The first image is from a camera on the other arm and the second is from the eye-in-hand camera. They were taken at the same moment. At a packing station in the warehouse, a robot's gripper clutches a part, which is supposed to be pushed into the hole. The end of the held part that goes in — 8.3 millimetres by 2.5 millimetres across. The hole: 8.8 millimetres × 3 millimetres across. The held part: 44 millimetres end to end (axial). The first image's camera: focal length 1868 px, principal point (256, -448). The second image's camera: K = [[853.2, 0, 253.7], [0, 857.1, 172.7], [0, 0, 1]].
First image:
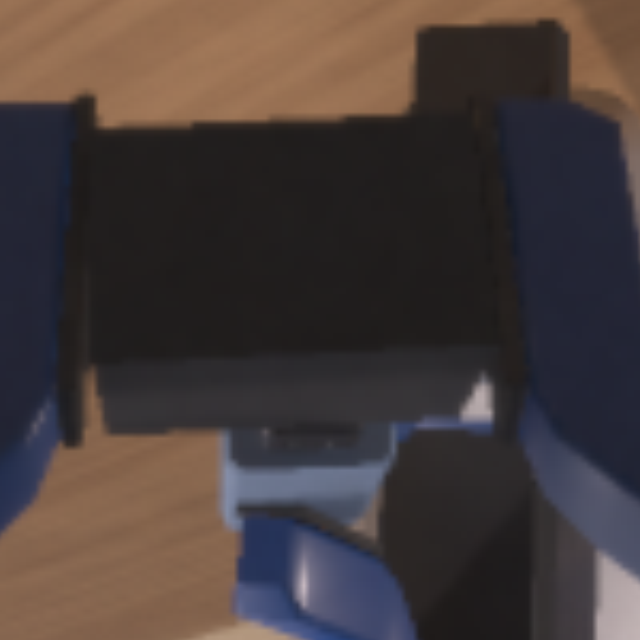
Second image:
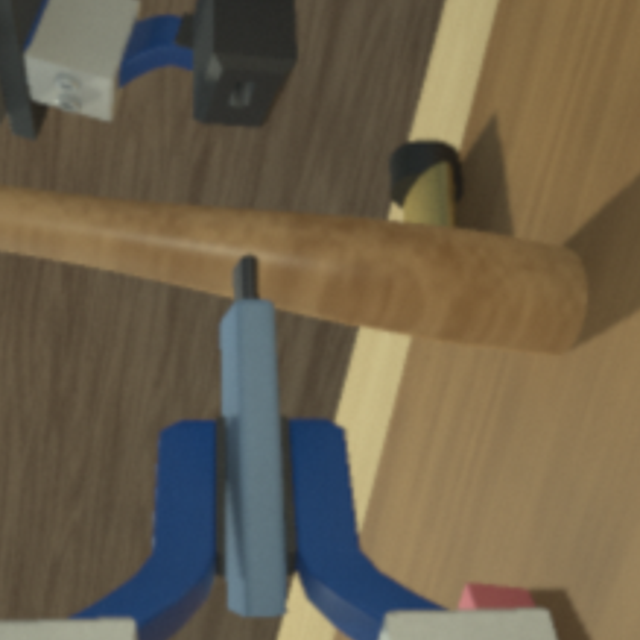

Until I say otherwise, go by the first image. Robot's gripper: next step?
Shift the part 1.6 mm to the left. Then push it straight in.
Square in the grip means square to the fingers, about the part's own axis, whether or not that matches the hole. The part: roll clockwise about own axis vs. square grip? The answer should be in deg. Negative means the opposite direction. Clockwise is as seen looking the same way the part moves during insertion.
10
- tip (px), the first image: (313, 418)
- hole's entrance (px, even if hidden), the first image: (309, 330)
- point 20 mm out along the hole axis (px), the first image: (296, 394)
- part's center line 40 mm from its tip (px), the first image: (293, 493)
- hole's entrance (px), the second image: (242, 94)
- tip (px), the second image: (244, 262)
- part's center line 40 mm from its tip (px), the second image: (255, 573)
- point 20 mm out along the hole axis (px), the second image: (243, 215)
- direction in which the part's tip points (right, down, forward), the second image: [-0.04, -0.93, 0.38]
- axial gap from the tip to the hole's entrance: 27.7 mm
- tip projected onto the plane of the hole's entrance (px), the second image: (242, 89)
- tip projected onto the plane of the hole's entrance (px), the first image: (334, 334)
